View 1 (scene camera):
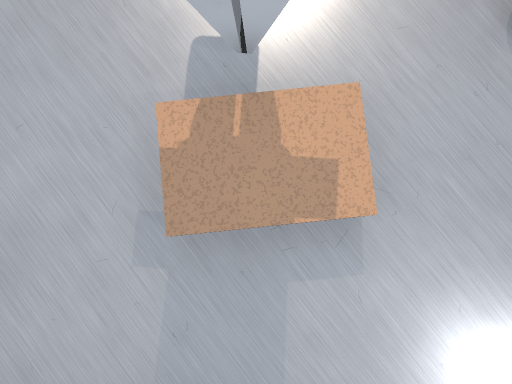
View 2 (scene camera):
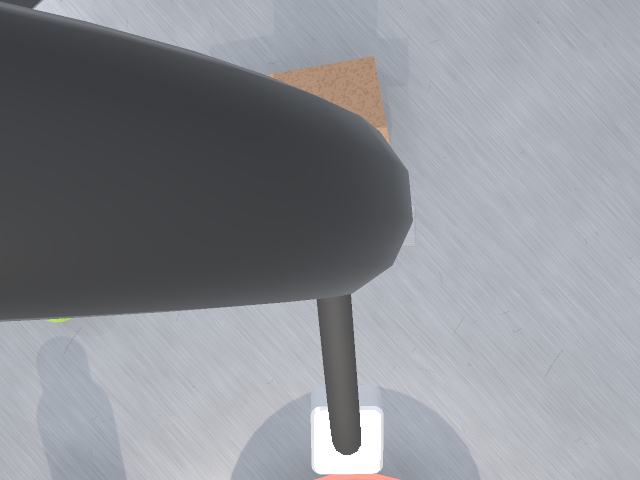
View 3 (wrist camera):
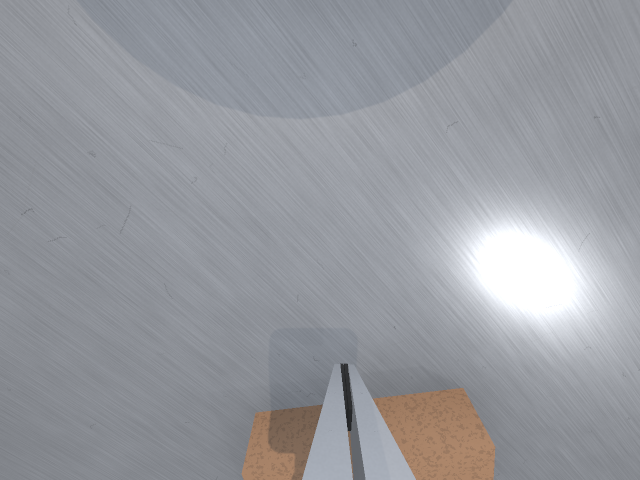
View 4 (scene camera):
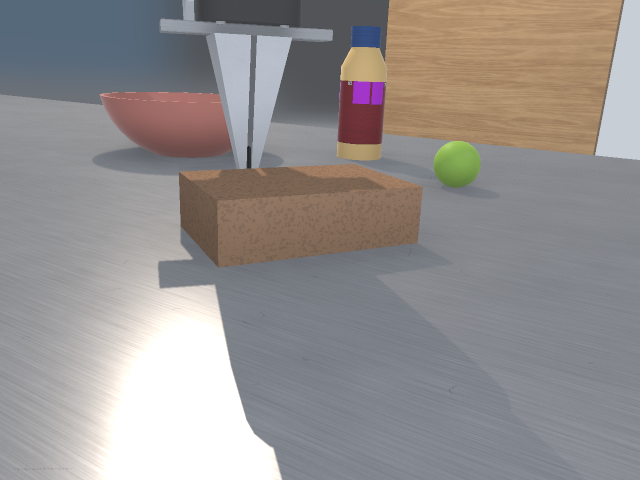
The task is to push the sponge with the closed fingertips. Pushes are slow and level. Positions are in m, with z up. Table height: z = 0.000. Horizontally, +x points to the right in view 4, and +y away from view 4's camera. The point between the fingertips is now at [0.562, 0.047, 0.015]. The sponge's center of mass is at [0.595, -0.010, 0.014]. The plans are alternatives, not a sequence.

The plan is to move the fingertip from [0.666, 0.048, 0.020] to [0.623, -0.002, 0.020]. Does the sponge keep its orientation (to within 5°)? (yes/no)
no

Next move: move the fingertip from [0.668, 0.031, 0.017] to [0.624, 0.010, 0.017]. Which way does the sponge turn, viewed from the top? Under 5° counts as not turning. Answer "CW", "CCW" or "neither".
neither

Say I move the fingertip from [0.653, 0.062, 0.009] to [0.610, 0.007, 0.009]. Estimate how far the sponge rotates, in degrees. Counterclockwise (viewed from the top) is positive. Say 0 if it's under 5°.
0
